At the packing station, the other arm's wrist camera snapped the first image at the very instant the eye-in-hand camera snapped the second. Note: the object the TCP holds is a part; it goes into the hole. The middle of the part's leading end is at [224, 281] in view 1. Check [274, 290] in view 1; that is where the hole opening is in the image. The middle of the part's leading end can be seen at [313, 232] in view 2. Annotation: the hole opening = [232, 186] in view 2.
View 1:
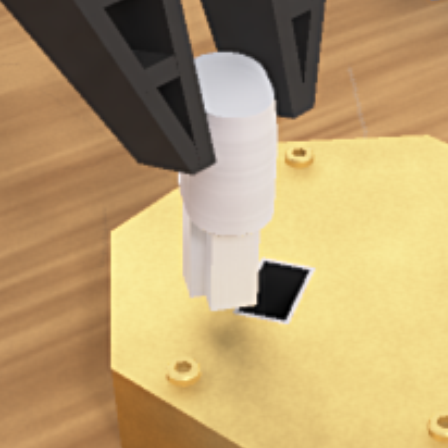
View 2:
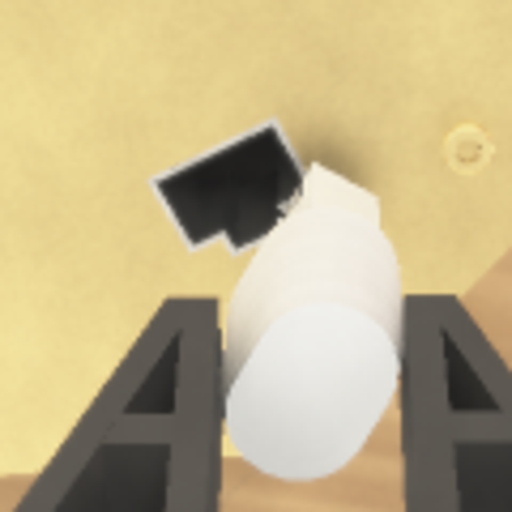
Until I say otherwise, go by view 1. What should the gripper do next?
Tilt the part's tail end 3.2° left and 3.0° away from the camera, pivoting on its tip. Roll it 32.7° clockwise, as seen from its tail end. Shift the part 0.0073 m right and 0.0031 m away from the camera. Then slide it straight in.
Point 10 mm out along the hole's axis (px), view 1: [273, 236]
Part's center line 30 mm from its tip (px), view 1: [228, 110]
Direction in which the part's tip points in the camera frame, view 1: [-0.10, 0.70, 0.71]
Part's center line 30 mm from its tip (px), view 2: [311, 369]
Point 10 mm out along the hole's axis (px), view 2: [227, 230]
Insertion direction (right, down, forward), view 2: [-0.02, -0.34, 0.94]
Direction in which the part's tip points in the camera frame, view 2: [-0.01, -0.26, 0.96]
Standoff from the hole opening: 0.0045 m
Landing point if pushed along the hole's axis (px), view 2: [313, 211]
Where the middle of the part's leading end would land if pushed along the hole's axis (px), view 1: [225, 305]

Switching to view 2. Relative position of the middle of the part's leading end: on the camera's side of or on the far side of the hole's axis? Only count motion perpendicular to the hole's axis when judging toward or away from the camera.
Far side

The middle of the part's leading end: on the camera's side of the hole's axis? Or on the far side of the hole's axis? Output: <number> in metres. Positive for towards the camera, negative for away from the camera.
-0.0022
